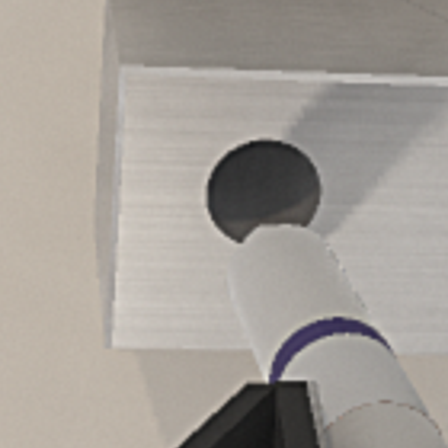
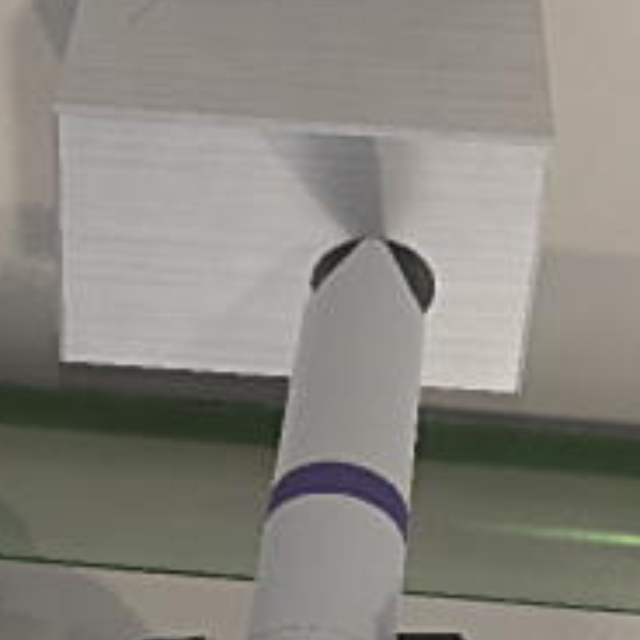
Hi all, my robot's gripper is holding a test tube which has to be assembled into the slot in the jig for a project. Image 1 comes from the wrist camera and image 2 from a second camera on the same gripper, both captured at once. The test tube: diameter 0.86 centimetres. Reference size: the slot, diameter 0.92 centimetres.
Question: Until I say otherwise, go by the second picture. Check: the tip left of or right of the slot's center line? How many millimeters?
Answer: 0.0 mm

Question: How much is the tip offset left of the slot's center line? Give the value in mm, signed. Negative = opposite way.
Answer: 0.0

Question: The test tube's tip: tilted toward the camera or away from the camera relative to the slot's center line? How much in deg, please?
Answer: toward, 1°

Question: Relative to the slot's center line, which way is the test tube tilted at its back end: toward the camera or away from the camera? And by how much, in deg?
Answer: away, 1°

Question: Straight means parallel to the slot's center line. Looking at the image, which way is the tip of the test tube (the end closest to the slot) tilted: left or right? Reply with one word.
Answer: right

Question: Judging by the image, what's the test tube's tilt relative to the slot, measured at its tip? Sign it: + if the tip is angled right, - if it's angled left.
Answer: 4°

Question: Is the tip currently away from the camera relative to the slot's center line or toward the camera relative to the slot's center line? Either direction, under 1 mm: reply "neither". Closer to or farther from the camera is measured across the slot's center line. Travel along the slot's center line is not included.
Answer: toward

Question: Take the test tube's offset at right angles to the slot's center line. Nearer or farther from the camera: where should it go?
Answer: farther
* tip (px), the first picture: (262, 238)
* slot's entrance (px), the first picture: (263, 193)
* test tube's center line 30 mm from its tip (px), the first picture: (351, 413)
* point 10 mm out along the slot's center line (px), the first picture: (279, 244)
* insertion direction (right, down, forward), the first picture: [-0.07, -0.36, 0.93]
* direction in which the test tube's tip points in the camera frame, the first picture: [-0.14, -0.34, 0.93]
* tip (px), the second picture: (373, 249)
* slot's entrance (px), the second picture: (372, 286)
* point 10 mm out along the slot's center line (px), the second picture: (370, 383)
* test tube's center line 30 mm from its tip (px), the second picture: (328, 581)
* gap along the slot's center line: 0.2 mm
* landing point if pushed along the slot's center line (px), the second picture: (373, 247)
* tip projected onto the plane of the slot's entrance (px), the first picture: (261, 237)

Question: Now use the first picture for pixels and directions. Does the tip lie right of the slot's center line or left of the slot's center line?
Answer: left

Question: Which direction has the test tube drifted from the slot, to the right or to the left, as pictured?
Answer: It has drifted to the left.
